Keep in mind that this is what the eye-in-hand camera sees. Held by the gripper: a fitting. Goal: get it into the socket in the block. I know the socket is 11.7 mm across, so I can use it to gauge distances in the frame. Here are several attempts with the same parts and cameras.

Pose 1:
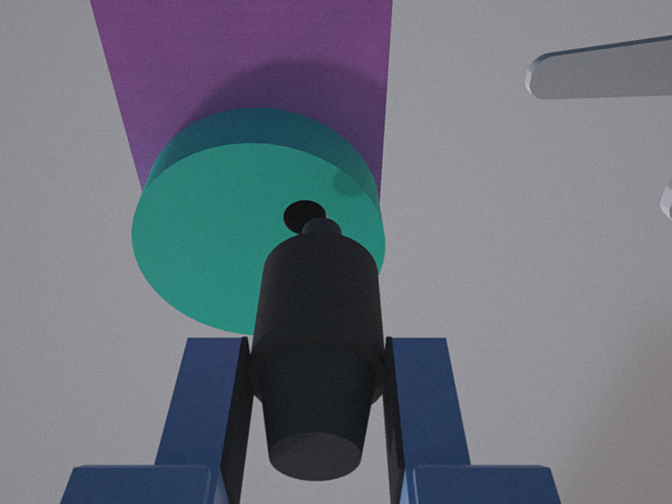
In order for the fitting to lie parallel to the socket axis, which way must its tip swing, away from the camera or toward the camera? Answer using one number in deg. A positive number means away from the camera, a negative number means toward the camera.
-1
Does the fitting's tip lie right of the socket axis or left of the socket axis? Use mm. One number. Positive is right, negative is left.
+4.4
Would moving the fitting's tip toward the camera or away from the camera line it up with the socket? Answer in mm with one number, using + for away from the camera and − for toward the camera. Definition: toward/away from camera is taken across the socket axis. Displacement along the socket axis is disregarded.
+3.9
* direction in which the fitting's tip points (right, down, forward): [0.00, -0.65, 0.76]

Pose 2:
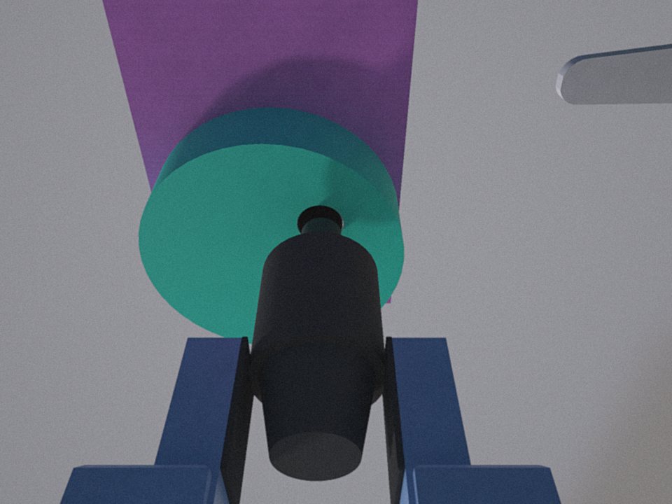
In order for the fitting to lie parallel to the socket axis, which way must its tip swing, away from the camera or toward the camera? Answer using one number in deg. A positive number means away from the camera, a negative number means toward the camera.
0
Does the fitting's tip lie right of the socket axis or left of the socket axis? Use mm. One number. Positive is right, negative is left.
+0.4
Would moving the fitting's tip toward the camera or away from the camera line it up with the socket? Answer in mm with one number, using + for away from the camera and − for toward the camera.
0.0
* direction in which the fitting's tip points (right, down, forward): [0.00, -0.65, 0.76]

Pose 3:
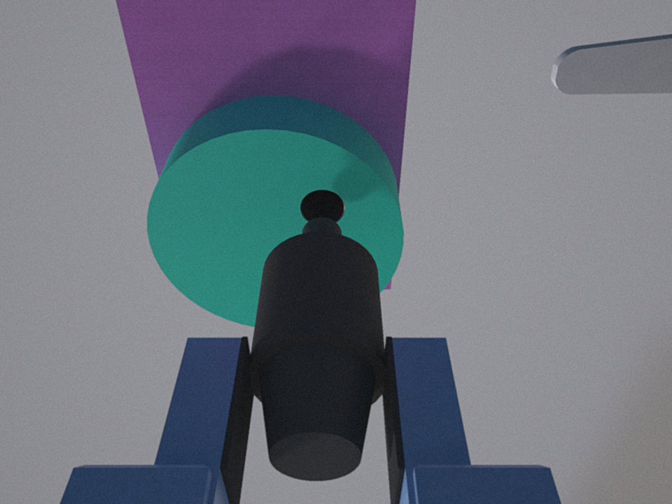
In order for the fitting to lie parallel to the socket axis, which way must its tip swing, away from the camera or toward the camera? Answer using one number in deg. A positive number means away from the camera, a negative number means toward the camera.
0
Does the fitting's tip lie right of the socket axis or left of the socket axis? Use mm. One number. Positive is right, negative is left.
0.0
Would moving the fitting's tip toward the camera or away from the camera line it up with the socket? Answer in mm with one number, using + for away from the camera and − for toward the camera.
0.0
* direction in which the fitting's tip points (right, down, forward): [0.00, -0.65, 0.76]

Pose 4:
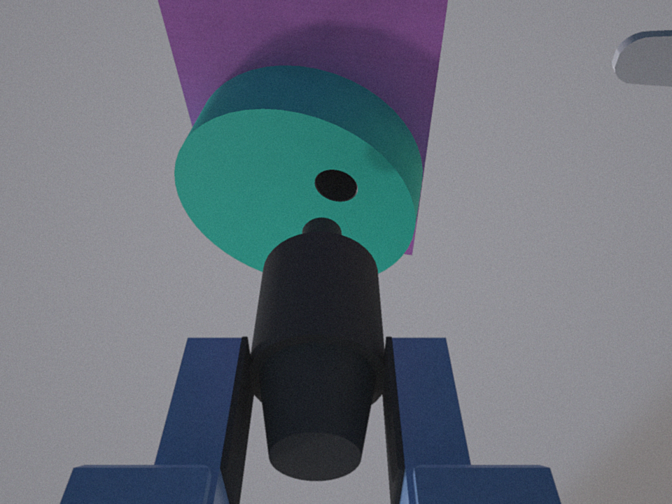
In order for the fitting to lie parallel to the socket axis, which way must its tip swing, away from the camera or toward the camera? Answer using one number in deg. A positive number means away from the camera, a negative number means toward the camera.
-13
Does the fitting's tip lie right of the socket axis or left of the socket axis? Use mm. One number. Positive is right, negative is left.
-0.2
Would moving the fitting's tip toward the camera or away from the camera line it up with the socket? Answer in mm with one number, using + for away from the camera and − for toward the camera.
+0.1
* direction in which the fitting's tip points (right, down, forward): [0.00, -0.65, 0.76]

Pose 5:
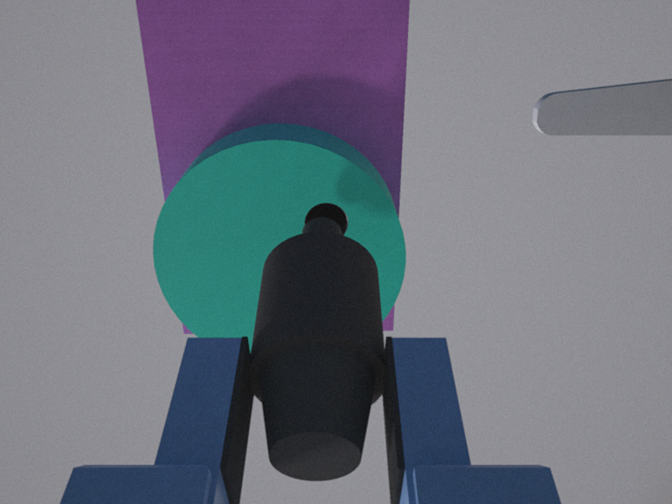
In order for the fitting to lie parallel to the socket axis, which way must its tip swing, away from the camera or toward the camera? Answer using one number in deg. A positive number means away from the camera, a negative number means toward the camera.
+14
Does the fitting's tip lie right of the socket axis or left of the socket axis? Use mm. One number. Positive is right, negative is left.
-1.2
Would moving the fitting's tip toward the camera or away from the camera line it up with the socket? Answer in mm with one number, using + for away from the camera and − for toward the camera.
+2.8
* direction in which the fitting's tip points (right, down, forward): [0.00, -0.65, 0.76]

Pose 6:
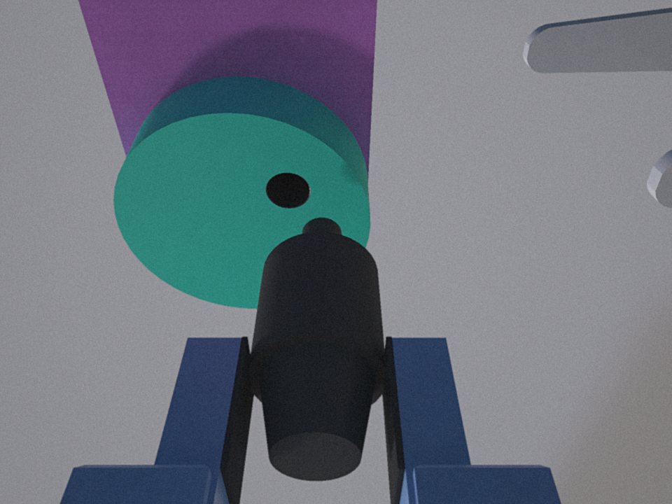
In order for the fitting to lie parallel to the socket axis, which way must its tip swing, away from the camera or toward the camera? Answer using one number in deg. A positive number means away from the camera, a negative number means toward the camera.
-3
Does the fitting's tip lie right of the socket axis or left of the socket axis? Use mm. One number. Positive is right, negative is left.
+9.6
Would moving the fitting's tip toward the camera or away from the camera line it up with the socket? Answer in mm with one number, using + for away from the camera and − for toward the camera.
-1.8
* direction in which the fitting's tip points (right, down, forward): [0.00, -0.65, 0.76]

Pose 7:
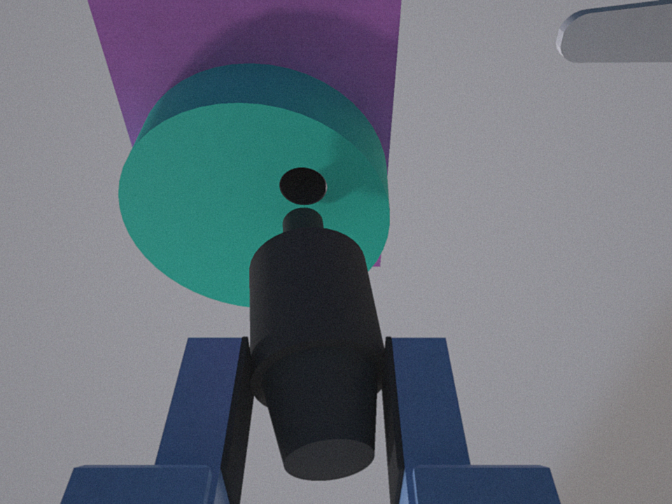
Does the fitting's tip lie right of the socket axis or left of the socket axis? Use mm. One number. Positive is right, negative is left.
+0.7
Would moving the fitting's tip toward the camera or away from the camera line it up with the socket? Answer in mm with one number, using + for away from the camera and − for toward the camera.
-5.4
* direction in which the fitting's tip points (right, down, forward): [-0.12, -0.70, 0.70]
